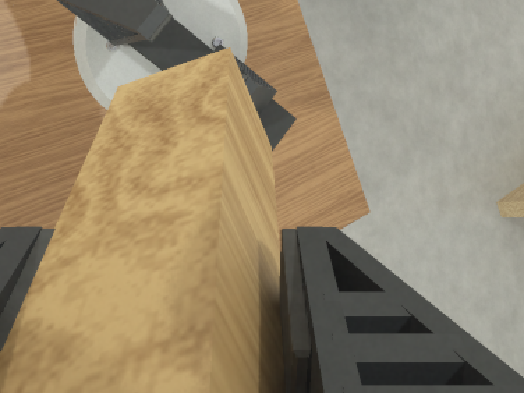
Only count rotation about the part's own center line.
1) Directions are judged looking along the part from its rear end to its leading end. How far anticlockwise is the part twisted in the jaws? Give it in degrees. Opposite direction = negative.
+21
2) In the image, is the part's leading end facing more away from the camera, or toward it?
Away
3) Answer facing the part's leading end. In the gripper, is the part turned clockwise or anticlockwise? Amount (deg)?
21° clockwise
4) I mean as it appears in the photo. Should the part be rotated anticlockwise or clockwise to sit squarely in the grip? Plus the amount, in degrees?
21° clockwise
